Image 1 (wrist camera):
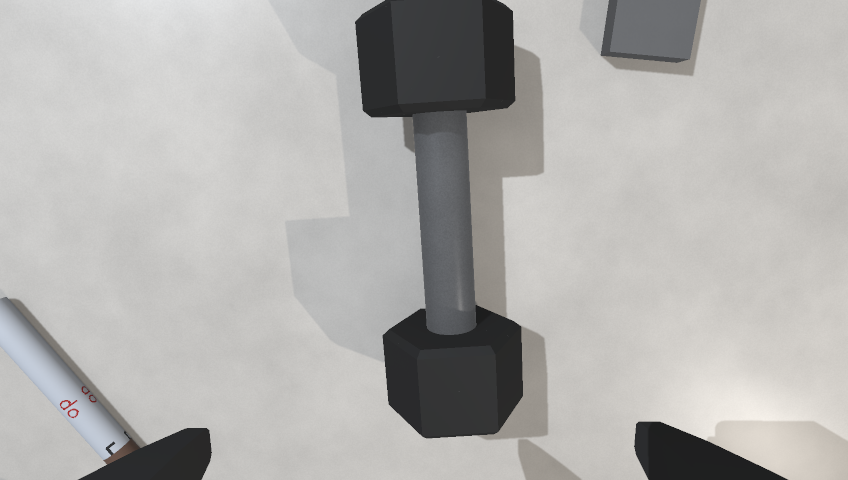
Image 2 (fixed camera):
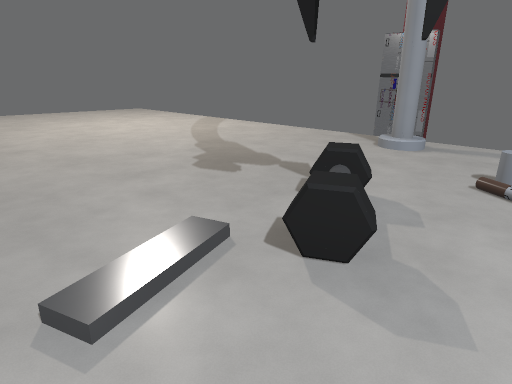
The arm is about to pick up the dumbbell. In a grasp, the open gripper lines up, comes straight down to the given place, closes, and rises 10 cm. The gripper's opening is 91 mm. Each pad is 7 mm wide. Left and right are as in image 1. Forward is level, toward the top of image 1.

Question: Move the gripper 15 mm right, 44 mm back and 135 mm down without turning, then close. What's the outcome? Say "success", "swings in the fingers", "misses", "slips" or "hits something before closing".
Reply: swings in the fingers

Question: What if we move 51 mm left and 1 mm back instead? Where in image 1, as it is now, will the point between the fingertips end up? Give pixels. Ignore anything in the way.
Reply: [186, 444]

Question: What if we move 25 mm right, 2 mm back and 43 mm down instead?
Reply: [504, 360]

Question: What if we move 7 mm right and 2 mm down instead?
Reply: [453, 433]
